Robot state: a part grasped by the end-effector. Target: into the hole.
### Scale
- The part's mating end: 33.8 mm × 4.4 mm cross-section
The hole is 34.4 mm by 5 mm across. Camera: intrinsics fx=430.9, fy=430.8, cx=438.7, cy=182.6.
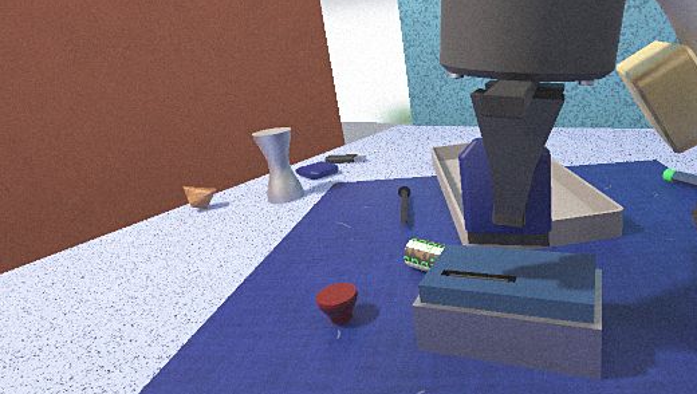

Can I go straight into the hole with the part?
No. Roll the part 4.3 degrees clockwise, as seen from its rear end. Shift the part 14.1 mm left and 4.2 mm away from the camera. Then guide it straight in.
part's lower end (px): (508, 243)
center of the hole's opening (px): (477, 275)
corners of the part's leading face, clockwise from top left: (470, 239), (549, 241), (549, 246), (468, 244)
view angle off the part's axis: 63.2 degrees
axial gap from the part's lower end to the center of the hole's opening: 17.7 mm
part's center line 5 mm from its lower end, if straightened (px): (507, 232)
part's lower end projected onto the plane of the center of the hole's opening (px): (510, 279)
